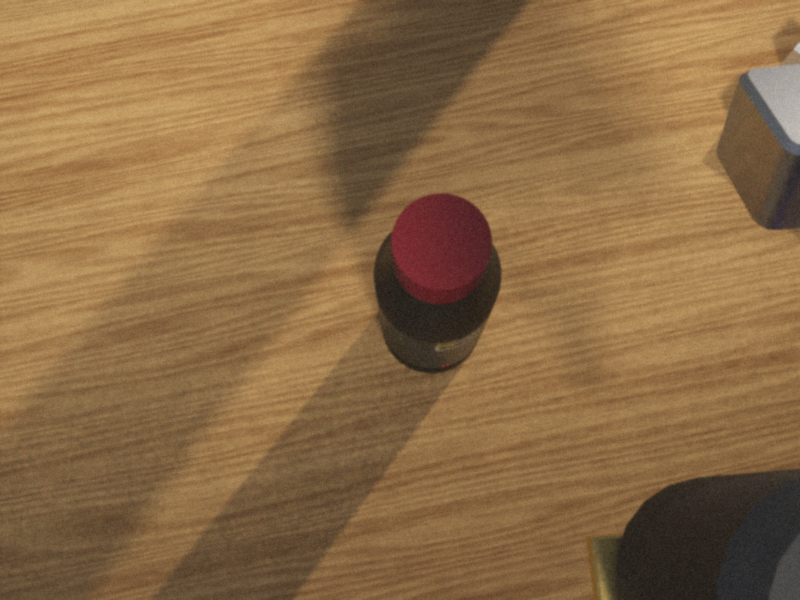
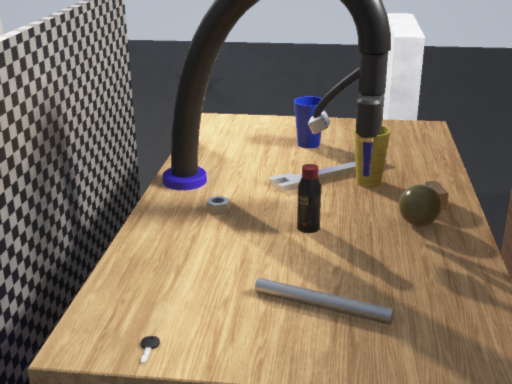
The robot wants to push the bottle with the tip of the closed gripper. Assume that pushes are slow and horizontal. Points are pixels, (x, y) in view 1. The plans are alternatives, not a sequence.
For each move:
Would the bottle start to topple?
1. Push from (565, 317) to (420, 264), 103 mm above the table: Yes.
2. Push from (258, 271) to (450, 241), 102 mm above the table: Yes.
